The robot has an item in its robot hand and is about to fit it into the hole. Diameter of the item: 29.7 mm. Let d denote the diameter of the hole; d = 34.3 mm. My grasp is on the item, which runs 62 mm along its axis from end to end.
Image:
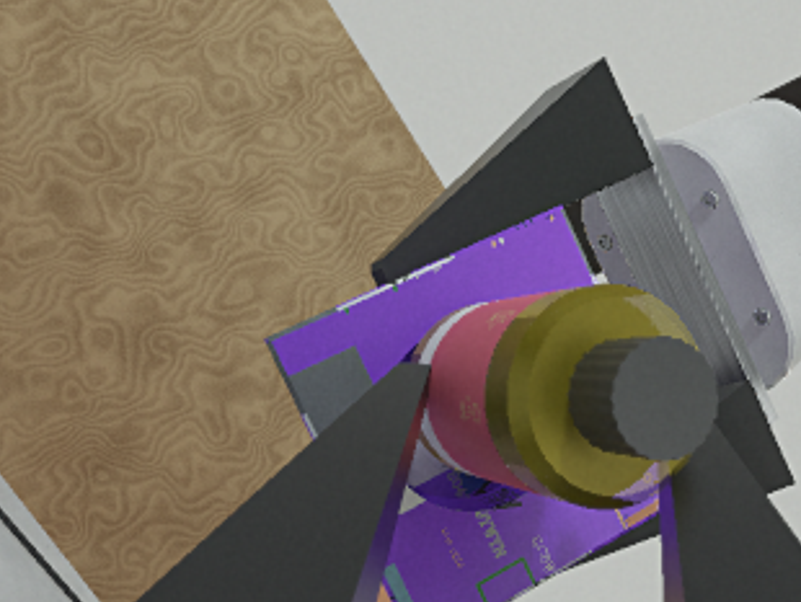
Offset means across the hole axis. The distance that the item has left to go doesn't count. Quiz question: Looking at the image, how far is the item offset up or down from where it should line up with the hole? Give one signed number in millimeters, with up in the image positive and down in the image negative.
+5.3 mm

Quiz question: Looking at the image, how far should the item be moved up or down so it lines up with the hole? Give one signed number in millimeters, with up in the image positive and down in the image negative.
-5.3 mm

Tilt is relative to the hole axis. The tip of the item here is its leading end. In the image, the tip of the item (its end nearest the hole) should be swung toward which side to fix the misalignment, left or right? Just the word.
right

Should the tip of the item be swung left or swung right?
It should be swung right.
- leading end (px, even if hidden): (485, 388)
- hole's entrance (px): (477, 416)
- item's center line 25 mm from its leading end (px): (542, 391)
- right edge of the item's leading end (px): (551, 386)
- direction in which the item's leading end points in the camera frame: [-0.47, 0.09, 0.88]
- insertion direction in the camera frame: [-0.33, 0.08, 0.94]
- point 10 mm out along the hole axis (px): (488, 420)
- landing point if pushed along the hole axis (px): (478, 386)
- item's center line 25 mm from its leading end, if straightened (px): (518, 395)
